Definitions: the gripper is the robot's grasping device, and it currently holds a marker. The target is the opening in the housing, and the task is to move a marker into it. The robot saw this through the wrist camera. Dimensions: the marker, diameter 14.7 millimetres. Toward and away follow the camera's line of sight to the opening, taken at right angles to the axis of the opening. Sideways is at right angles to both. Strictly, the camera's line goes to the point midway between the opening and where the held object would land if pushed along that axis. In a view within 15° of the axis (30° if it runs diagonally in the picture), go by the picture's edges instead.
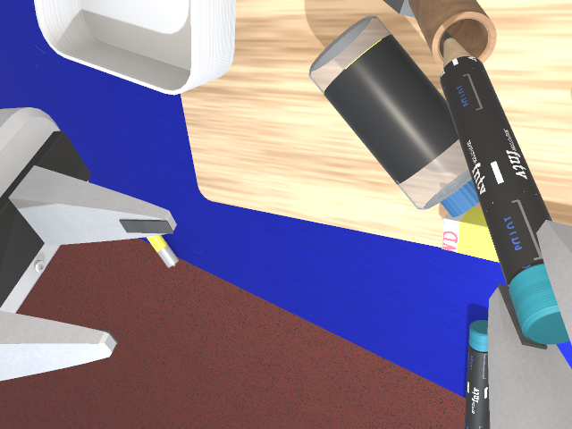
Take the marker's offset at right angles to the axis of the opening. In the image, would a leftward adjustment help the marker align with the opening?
No
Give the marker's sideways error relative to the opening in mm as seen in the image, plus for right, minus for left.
-3.8 mm
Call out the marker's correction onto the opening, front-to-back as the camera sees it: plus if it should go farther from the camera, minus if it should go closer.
+8.8 mm
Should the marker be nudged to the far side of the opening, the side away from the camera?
Yes
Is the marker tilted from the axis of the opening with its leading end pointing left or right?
Right
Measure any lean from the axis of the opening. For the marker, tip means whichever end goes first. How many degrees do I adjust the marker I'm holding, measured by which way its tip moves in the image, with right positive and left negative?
-3.9°
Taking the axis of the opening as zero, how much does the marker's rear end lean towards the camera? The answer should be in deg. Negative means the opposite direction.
-4.8
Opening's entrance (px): [464, 43]
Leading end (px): [446, 33]
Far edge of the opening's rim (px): [474, 61]
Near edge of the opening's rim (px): [453, 24]
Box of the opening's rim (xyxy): [439, 19, 488, 65]
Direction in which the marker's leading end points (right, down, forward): [0.01, -0.71, 0.70]
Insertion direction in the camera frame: [0.00, -0.63, 0.78]
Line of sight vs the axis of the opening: 27.6°
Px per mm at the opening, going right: 2.9
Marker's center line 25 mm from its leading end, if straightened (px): [462, 62]
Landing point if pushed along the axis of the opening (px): [444, 30]
